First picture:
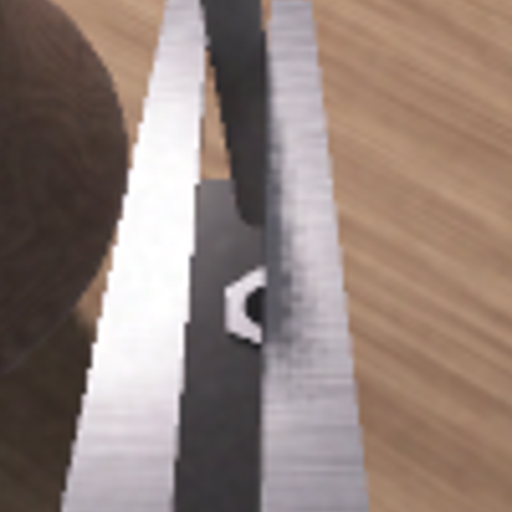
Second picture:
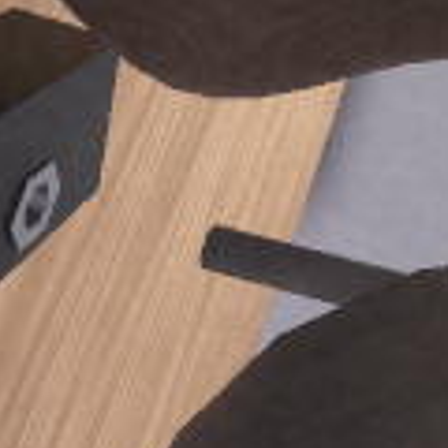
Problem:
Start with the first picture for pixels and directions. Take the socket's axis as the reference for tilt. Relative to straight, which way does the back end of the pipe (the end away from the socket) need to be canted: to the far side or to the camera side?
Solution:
Far side
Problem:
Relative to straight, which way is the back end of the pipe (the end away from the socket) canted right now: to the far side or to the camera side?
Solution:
Camera side
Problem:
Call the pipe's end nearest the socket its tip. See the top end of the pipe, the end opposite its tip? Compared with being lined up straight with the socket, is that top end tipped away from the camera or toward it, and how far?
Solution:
Toward the camera, 8 degrees.
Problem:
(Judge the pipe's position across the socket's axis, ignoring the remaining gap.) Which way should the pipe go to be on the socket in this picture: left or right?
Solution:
right
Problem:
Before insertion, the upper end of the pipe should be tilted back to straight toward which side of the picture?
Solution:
Right
